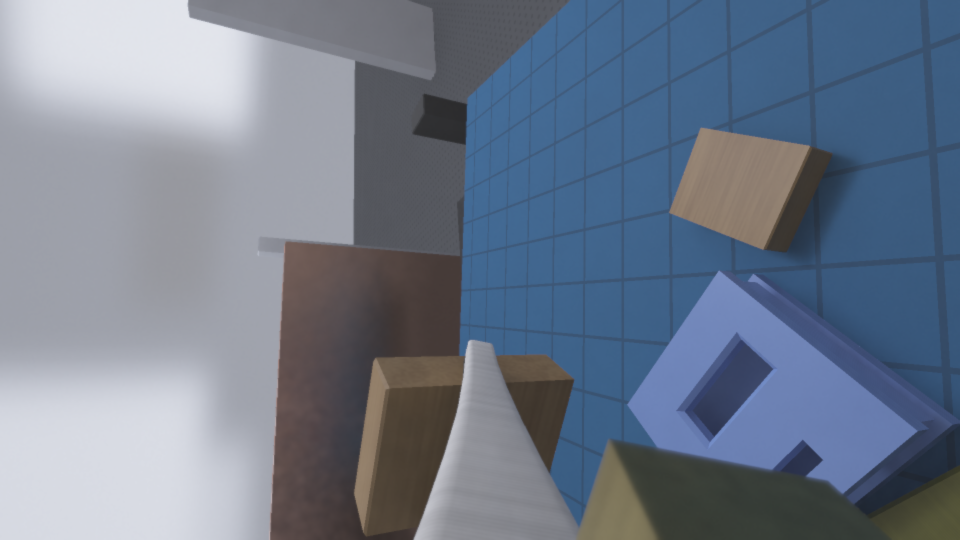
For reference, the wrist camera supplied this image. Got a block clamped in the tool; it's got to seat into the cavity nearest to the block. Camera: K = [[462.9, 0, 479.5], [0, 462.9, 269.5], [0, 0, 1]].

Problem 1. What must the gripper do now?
Twist the block 18° clockwise, as seen from its back end. Shift the block 6.5 mm up in the image and 3.8 mm farther from the camera. Then guide it straight in.
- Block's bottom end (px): (545, 428)
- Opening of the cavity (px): (721, 392)
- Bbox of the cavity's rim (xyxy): [681, 339, 770, 442]
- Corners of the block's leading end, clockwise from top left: (548, 357), (574, 380), (542, 499), (520, 469)
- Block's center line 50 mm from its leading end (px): (383, 444)
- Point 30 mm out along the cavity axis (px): (667, 396)
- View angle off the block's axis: 56°
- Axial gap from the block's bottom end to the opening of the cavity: 88.0 mm
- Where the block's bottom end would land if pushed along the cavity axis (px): (734, 408)
